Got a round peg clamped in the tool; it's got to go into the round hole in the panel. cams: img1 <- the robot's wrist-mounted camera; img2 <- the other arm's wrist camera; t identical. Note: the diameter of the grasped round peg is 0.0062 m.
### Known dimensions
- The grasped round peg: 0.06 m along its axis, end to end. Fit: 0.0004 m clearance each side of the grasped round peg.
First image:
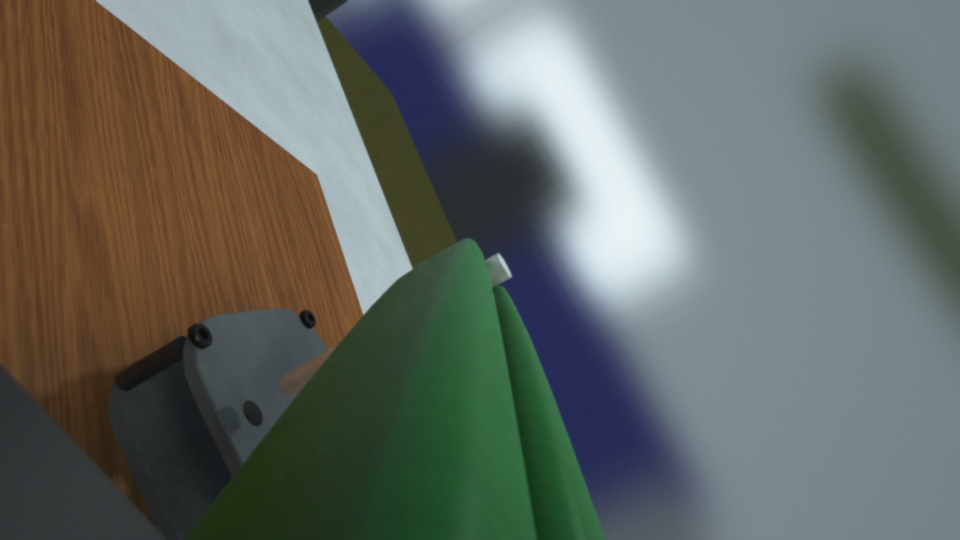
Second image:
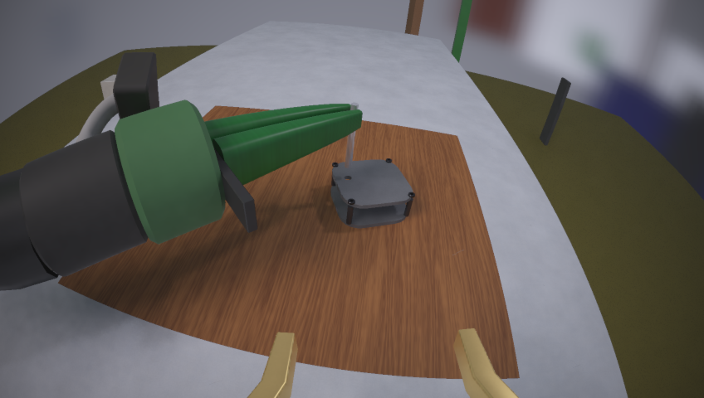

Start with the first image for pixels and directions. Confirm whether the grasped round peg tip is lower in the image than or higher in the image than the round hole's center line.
Higher
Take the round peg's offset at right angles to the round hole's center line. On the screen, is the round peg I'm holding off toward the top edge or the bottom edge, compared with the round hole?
top
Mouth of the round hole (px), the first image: (252, 413)
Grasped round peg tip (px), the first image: (288, 387)
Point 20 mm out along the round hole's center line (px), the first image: (319, 375)
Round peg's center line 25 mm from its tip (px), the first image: (374, 338)
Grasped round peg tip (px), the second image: (348, 166)
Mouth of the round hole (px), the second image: (348, 177)
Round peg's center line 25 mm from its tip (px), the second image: (350, 141)
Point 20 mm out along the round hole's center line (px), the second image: (350, 159)
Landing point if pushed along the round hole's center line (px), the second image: (346, 177)
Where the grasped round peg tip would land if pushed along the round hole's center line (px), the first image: (249, 409)
